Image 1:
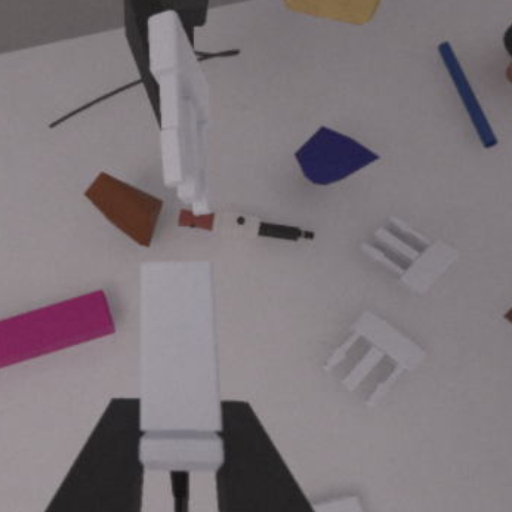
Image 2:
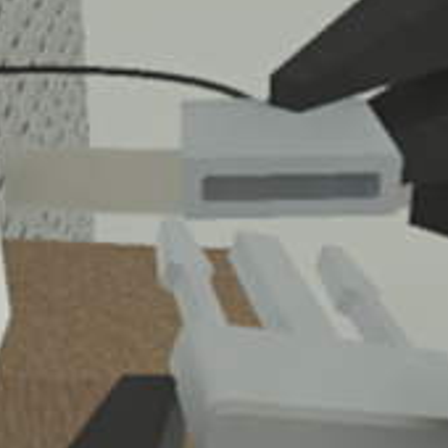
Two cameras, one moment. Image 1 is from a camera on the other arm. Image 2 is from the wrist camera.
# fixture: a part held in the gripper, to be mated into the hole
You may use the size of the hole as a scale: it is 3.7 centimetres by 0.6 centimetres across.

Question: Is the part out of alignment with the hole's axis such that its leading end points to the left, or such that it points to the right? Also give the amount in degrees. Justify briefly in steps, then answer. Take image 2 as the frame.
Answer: Leading end at [251, 244]
30 mm back along its center line: [315, 358]
If it were straight, that would be at [271, 357]
The difference has a component of 41.4 px to the right
At about 7.59 px/mm, that's 41.4 / 7.59 = 5.5 mm
Its rear end leans asin(5.5 / 30) = 11° that way, so its leading end points to the left
So: Left, 11°

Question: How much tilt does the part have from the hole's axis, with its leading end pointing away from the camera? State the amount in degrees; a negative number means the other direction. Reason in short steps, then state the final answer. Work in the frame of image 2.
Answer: Leading end at [251, 244]
30 mm back along its center line: [315, 358]
If it were straight, that would be at [271, 357]
The difference has a component of 14.0 px further from the camera
At about 6.18 px/mm, that's 14.0 / 6.18 = 2.3 mm
Its rear end leans asin(2.3 / 30) = 4° that way, so its leading end points nearer to the camera
So: -4

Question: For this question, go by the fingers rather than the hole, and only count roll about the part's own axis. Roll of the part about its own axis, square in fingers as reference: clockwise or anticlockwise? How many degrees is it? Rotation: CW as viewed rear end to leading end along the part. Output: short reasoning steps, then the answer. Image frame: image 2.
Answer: Across its leading end, its midline runs from [158, 229] to [337, 258]
Square in the fingers, that would run from [154, 263] to [343, 227]
So it's rolled about 22° clockwise
So: Clockwise, 22°

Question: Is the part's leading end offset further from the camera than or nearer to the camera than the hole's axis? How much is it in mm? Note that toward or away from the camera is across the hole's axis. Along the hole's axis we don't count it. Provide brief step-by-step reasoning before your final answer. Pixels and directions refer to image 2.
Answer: Image 2: leading end at [251, 244], hole at [291, 187]
Image 1: leading end at [189, 199], hole at [175, 296]
Let g be the gap along the axis, d the offset away from image 2's camera, and s the offset to the right in image 2
s ≈ -9.7 mm
In image 2 it looks 7.1 mm out along the axis: 0.45 g + 0.89 d + 0.06 s = 7.1
In image 1 it looks 27.7 mm out along the axis: 0.95 g + 0.08 d + 0.29 s = 27.7
Solving: g = 32.8 mm, d = -7.9 mm
So: Nearer, 7.9 mm

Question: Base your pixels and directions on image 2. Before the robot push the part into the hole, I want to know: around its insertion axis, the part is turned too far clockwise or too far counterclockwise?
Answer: Too far clockwise

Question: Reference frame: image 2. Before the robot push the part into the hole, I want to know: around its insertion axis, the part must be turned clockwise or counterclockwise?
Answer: Counterclockwise

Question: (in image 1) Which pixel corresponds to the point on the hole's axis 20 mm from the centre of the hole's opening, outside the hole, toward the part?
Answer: [173, 221]

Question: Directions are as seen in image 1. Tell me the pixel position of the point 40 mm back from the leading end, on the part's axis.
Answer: [182, 72]

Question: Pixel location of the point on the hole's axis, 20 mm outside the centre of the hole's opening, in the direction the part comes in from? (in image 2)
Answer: [306, 234]

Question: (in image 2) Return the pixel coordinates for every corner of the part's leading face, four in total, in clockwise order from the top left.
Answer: [163, 215], [342, 246], [331, 271], [154, 243]

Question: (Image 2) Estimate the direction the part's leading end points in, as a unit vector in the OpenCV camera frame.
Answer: [-0.26, -0.41, 0.87]

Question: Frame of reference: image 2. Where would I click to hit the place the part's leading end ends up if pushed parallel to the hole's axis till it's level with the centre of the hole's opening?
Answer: [237, 165]

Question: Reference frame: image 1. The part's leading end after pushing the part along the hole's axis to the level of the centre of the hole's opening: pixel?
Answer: [194, 309]
